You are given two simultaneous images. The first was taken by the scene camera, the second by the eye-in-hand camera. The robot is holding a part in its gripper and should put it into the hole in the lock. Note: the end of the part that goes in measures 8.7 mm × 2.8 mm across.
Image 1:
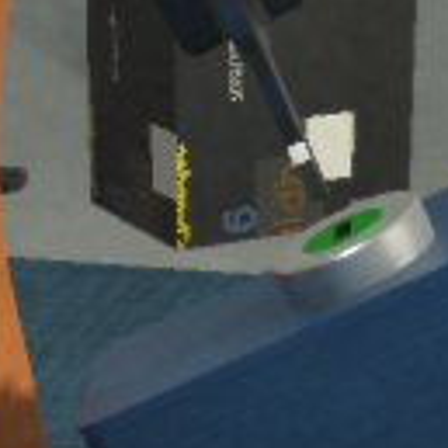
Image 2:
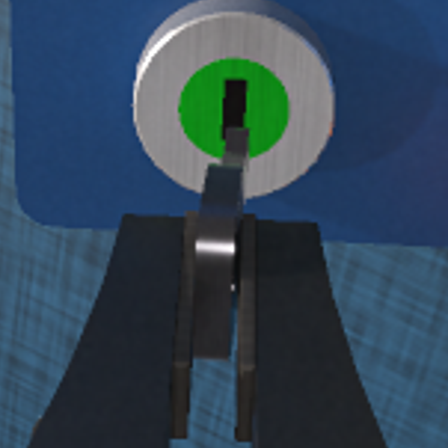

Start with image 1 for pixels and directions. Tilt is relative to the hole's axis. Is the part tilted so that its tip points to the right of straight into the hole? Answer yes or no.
no

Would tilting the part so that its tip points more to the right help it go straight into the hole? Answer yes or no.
yes

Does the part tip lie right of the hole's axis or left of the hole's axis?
Left

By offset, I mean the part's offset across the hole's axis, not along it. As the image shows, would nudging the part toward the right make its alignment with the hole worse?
No

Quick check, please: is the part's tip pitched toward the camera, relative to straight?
No

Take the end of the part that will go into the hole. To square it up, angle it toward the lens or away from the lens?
Toward the lens

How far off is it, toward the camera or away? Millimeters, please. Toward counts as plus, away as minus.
-1 mm

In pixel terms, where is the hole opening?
(342, 230)

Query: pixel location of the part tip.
(321, 197)

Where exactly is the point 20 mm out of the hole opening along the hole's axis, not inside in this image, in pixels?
(289, 123)

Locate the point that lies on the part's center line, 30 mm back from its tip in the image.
(248, 32)

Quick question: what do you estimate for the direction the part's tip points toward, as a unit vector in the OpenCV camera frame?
[0.41, 0.85, 0.34]

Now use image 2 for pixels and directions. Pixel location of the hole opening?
(234, 110)

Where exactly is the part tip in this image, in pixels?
(240, 136)

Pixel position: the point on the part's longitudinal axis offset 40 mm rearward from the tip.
(215, 281)

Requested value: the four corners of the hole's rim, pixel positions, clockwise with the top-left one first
(224, 78), (247, 79), (243, 142), (220, 140)

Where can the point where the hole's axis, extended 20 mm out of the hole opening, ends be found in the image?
(232, 179)

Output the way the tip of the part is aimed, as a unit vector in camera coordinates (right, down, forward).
[0.07, -0.50, 0.87]

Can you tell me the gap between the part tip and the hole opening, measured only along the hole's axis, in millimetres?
6 mm

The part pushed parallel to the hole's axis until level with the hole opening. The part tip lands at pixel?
(240, 115)

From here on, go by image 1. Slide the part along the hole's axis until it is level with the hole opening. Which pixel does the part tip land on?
(337, 231)

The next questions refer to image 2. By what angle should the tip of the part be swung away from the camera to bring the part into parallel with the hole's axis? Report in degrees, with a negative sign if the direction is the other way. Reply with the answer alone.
-3

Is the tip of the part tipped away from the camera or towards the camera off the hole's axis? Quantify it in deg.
Away, 3 degrees

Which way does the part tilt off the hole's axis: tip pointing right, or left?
Right
